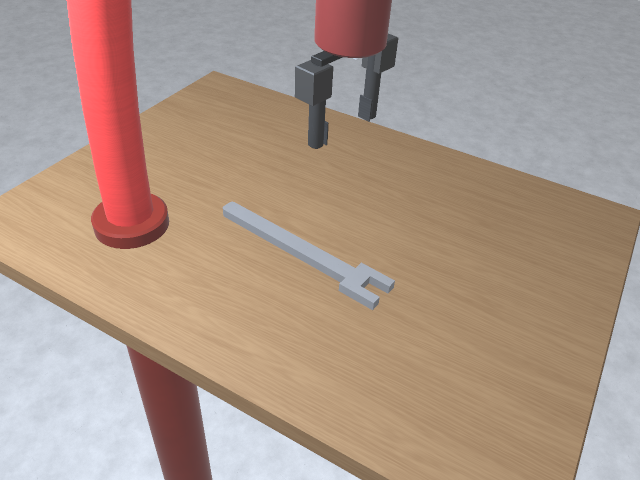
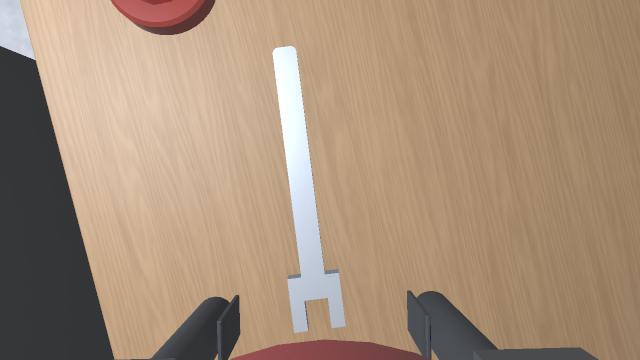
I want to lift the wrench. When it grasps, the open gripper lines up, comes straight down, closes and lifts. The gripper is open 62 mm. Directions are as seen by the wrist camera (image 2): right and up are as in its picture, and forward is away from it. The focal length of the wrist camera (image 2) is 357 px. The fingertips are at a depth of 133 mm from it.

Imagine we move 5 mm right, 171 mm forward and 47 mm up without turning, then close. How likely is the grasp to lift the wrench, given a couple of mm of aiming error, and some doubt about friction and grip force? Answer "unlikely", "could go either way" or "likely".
could go either way

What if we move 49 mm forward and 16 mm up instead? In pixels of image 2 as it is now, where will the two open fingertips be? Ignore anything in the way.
[261, 247] and [383, 243]

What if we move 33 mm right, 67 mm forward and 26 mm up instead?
[325, 223] and [436, 220]

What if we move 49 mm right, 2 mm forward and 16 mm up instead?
[370, 271] and [535, 266]

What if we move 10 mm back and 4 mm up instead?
[233, 314] and [414, 310]
